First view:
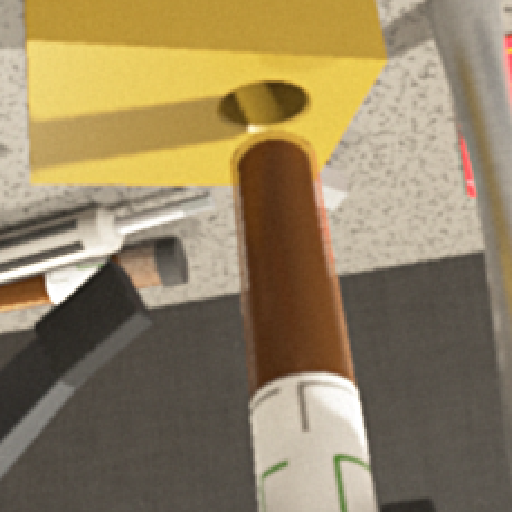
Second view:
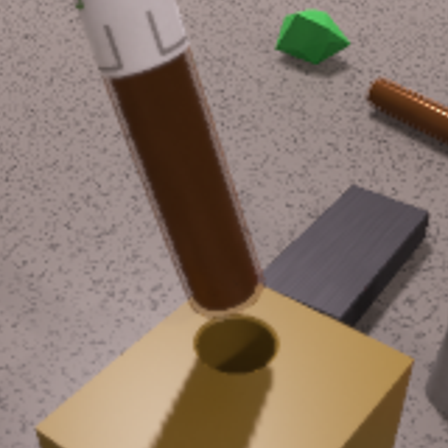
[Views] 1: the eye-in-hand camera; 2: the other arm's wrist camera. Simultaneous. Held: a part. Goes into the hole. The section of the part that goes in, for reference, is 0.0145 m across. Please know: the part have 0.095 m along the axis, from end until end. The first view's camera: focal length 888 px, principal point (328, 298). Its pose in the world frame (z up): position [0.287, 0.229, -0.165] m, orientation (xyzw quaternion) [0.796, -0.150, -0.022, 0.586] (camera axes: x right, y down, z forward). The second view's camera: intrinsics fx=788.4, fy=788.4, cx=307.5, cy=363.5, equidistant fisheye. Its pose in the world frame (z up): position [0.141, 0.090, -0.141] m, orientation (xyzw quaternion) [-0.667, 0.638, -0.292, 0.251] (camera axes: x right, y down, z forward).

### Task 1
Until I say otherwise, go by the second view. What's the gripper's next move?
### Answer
Swing the part's back end 17 degrees right and 6 degrees towards the camera, pivoting on its tip. Shift the part 1.5 mm right and 0.8 mm towards the camera. Then slide it straight in.
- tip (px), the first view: (273, 159)
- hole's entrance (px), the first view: (264, 107)
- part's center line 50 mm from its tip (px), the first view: (306, 422)
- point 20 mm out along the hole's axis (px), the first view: (278, 212)
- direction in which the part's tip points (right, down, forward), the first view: [-0.13, -0.80, 0.59]
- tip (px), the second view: (228, 295)
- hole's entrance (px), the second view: (236, 342)
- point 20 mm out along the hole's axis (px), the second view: (237, 259)
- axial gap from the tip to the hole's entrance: 11.1 mm
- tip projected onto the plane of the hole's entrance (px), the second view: (228, 339)
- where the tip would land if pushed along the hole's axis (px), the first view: (265, 101)
